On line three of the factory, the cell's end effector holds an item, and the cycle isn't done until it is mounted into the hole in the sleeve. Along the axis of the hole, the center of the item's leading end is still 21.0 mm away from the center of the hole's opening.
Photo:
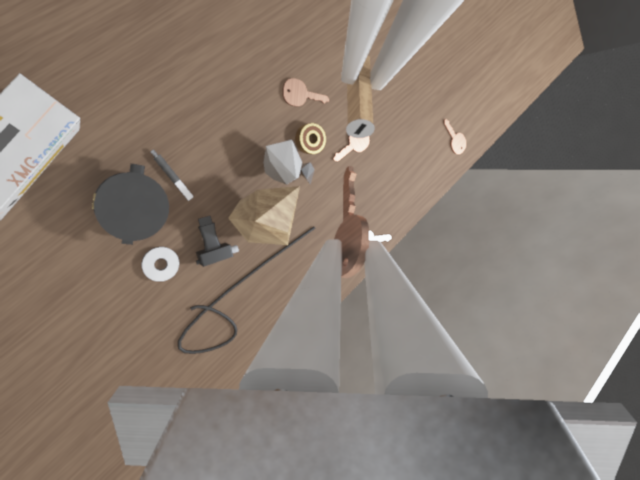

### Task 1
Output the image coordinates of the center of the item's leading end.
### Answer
[349, 167]
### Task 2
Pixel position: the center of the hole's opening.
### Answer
[360, 129]
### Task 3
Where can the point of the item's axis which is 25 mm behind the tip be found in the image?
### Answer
[349, 211]
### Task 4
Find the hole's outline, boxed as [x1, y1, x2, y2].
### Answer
[353, 123, 367, 135]
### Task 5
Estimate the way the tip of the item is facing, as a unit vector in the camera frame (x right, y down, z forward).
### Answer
[0.04, -0.90, 0.43]
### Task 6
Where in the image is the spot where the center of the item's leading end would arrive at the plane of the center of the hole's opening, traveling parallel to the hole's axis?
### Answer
[349, 133]
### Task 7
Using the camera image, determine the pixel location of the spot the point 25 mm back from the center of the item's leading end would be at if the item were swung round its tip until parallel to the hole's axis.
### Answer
[350, 211]
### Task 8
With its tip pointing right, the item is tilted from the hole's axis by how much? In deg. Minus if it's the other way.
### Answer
1
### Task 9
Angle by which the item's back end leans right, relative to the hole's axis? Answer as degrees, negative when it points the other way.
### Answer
-1
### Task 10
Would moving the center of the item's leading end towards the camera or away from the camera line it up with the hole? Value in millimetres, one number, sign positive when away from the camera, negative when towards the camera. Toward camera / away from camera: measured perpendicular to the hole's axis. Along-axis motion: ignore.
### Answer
-3.2
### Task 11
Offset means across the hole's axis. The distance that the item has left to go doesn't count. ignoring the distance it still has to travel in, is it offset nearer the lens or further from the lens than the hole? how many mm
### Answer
further from the lens, 3.2 mm
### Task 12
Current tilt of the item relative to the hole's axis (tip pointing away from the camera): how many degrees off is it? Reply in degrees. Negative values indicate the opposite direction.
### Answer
0
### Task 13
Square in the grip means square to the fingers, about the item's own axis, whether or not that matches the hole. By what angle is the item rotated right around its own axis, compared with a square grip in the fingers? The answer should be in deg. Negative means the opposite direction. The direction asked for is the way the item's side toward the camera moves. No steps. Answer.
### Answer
28
